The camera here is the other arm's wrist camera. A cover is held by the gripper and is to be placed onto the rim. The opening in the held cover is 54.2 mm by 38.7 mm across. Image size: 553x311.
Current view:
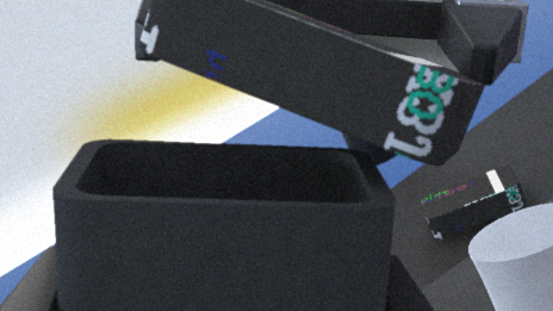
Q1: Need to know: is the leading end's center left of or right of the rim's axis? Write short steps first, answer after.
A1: Leading end at x=307, y=102, rim at x=228, y=170
Gap along the axis ≈ 9.2 mm
Pushed straight on, it lands at x=304, y=150
Its miss has a component of 75.3 px right
Scale that way ≈ 5.57 px/mm
Offset = 75.3 / 5.57 = 13.5 mm
Answer: Right
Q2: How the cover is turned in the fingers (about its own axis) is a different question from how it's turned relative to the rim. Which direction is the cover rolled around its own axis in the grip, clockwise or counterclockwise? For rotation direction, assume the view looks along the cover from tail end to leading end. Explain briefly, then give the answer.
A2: Across its leading end, its midline runs from x=173, y=49 to x=450, y=158
Square in the fingers, that would run from x=163, y=49 to x=451, y=154
So it's rolled about 12° clockwise
Answer: Clockwise
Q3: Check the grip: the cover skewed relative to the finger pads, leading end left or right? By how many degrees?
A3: 16° left
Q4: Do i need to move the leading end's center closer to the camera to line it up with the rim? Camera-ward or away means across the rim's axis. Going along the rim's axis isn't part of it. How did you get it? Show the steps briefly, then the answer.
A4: Leading end at x=307, y=102, rim at x=228, y=170
Gap along the axis ≈ 9.2 mm
Pushed straight on, it lands at x=304, y=150
Its miss has a component of 23.1 px farther from the camera
Scale that way ≈ 1.43 px/mm
Offset = 23.1 / 1.43 = 16.2 mm
Answer: Yes
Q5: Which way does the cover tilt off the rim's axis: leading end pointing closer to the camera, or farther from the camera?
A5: Closer
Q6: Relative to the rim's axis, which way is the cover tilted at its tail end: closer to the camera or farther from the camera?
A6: Farther
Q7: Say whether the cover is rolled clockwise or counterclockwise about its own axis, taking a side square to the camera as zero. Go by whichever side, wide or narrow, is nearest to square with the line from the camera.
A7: Clockwise
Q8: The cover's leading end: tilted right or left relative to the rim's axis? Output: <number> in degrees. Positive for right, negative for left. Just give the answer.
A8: -16
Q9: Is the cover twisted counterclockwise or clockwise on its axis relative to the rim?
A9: Clockwise
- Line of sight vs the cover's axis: 83°
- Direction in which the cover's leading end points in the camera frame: [-0.33, 0.90, 0.27]
